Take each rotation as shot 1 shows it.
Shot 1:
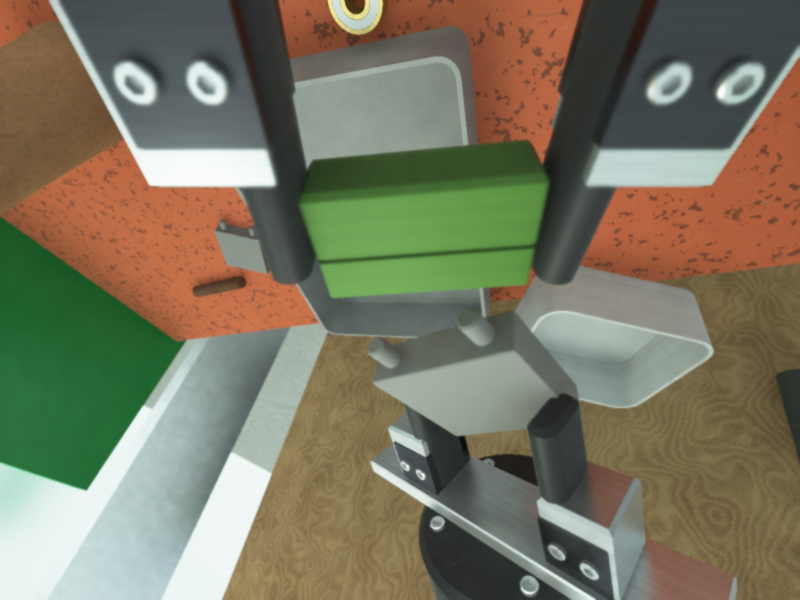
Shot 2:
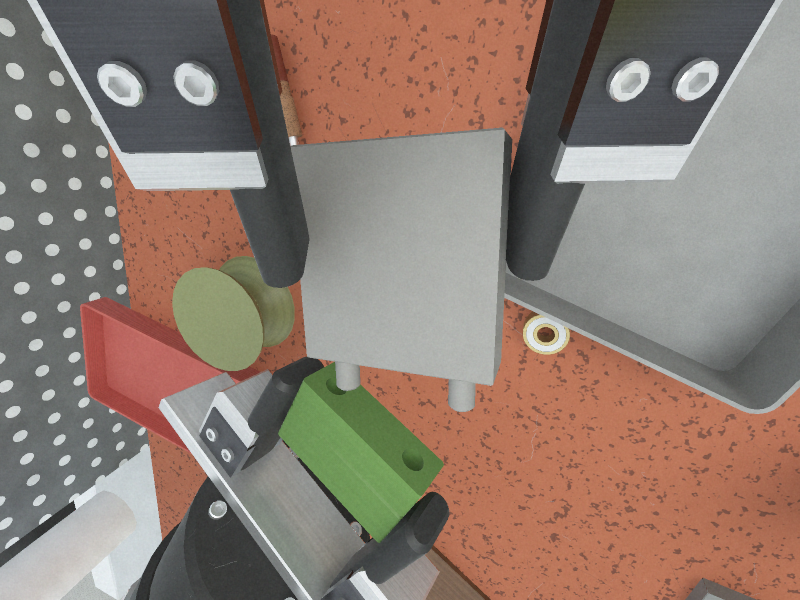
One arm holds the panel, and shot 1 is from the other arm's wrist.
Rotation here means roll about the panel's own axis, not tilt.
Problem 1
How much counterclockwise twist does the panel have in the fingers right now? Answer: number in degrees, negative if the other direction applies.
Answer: 24
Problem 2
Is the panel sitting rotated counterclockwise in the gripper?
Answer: yes
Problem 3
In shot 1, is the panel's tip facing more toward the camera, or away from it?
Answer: toward
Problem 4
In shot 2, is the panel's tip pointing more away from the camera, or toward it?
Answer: away
